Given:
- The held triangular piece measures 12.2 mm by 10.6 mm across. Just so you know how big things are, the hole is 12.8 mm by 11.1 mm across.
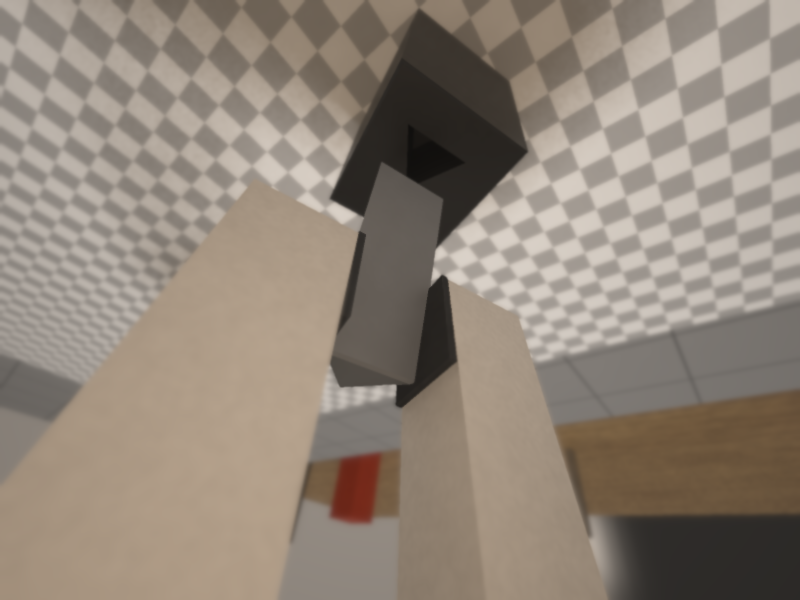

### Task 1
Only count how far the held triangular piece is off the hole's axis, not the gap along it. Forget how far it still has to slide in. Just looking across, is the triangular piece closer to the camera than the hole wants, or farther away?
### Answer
farther away
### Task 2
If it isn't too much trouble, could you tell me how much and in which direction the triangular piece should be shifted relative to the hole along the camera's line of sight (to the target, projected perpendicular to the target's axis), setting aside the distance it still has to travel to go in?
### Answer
1.9 mm toward the camera
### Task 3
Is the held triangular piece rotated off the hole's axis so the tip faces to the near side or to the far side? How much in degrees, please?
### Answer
6.2° to the near side
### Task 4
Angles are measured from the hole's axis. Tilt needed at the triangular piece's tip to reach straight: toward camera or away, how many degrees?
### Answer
Away, 6.2°
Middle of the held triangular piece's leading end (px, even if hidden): (403, 193)
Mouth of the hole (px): (426, 160)
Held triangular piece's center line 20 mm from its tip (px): (381, 282)
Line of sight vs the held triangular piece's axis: 39.5°
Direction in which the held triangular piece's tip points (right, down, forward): [0.16, -0.82, 0.55]
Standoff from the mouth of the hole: 9.1 mm
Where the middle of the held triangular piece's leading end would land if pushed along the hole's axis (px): (408, 166)
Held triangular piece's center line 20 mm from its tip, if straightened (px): (388, 274)
